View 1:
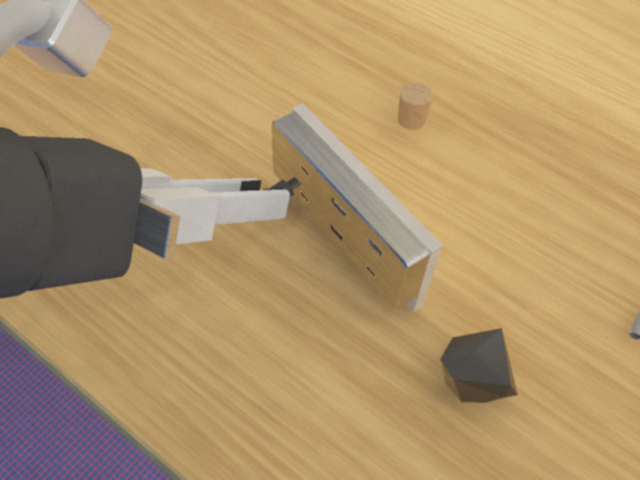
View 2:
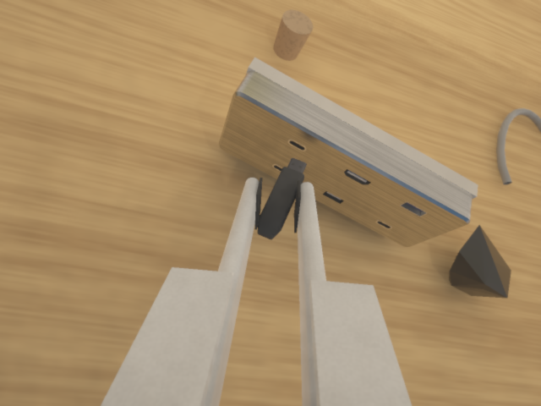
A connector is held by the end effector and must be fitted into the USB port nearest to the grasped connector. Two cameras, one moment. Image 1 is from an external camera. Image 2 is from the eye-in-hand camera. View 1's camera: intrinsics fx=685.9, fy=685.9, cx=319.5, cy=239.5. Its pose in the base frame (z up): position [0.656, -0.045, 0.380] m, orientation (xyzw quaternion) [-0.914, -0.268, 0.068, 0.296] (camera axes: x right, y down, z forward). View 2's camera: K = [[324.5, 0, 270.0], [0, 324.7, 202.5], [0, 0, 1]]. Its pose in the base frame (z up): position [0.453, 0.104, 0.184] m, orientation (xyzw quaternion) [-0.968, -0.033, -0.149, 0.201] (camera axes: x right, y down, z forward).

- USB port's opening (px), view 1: [304, 170]
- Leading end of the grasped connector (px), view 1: [297, 180]
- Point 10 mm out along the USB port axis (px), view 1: [291, 177]
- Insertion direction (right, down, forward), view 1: [0.81, -0.46, 0.36]
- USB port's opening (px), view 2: [297, 145]
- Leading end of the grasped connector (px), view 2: [299, 161]
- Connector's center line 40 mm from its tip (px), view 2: [266, 232]
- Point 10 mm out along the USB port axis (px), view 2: [290, 159]
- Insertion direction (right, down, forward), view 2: [0.36, -0.80, 0.47]
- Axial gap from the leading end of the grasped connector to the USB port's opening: 8 mm
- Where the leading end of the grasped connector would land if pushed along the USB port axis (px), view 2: [304, 149]
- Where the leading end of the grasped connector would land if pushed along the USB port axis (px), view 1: [308, 174]
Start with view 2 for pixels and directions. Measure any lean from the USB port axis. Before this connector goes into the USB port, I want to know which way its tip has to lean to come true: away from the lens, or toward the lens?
Away from the lens
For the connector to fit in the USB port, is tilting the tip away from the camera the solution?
Yes
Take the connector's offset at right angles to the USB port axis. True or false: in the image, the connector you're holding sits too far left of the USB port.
False
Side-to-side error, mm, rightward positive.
4 mm
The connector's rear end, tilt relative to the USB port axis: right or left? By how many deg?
Left, 1 degree
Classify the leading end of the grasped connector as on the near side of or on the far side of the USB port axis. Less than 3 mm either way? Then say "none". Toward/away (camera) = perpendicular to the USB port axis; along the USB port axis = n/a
none
